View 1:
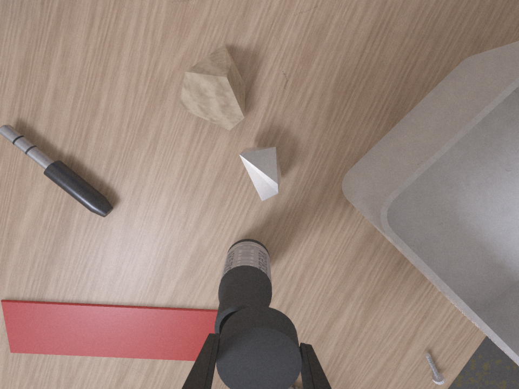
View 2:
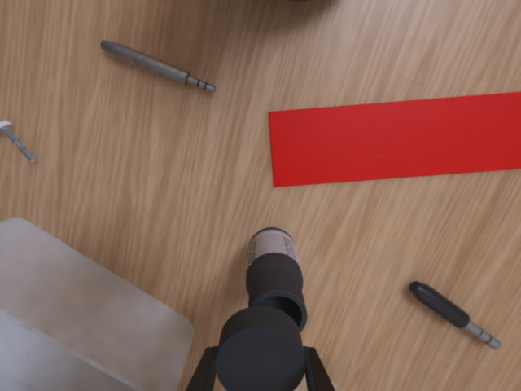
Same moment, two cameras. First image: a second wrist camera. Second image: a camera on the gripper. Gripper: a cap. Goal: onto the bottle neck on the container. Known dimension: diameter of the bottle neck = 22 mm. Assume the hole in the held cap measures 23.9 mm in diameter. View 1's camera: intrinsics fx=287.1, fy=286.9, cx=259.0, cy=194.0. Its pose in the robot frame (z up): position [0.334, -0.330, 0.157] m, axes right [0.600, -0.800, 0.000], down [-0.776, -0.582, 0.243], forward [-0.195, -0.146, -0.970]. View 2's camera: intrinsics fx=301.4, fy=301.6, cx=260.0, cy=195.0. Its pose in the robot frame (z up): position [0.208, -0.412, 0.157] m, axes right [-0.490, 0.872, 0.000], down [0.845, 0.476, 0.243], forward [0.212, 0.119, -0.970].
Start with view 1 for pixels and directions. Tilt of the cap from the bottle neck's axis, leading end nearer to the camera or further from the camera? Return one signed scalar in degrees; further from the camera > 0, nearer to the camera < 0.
0.0
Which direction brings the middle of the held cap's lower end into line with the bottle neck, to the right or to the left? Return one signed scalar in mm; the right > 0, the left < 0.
-6.5
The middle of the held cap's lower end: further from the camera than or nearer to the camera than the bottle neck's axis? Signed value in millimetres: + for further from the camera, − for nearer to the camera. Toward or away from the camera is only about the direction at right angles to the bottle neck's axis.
-2.9
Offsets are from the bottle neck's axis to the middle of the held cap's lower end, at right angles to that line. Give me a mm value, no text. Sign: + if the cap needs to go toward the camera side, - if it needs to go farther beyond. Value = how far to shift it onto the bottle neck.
-2.9
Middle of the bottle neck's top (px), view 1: (242, 330)
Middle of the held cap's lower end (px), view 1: (259, 339)
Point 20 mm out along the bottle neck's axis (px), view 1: (238, 373)
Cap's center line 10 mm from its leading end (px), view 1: (258, 361)
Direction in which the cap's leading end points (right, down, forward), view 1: [0.00, -0.24, 0.97]
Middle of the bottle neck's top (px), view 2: (277, 317)
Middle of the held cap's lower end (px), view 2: (260, 340)
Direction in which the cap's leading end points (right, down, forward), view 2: [0.00, -0.24, 0.97]
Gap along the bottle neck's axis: 7.8 mm
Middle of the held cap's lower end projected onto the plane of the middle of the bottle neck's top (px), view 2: (260, 325)
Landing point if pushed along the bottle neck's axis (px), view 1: (259, 324)
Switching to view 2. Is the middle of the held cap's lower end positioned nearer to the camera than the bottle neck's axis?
No
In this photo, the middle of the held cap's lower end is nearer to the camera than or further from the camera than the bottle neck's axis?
Further
